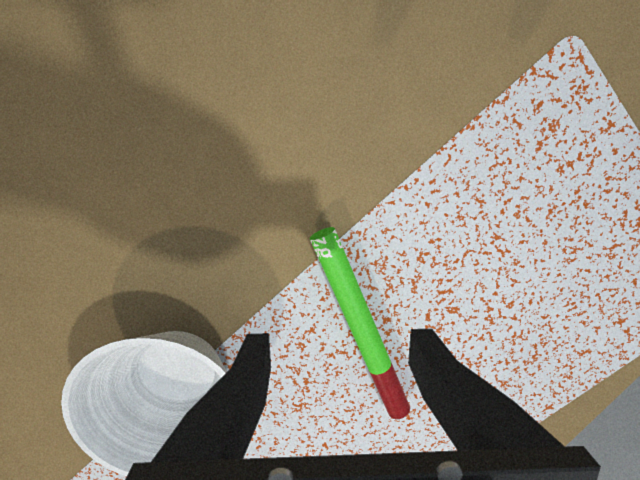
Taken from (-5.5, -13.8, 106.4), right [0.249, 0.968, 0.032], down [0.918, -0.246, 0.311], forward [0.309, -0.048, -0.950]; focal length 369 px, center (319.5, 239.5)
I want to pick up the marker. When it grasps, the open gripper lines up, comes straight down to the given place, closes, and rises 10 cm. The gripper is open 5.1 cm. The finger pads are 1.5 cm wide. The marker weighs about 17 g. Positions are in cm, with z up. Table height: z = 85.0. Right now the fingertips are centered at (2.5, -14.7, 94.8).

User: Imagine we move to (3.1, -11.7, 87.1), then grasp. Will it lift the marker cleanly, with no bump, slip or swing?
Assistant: No

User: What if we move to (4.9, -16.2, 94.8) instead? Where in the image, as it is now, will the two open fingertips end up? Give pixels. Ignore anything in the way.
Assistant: (252, 410) and (384, 405)

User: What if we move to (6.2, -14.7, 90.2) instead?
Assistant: (299, 356) and (398, 353)
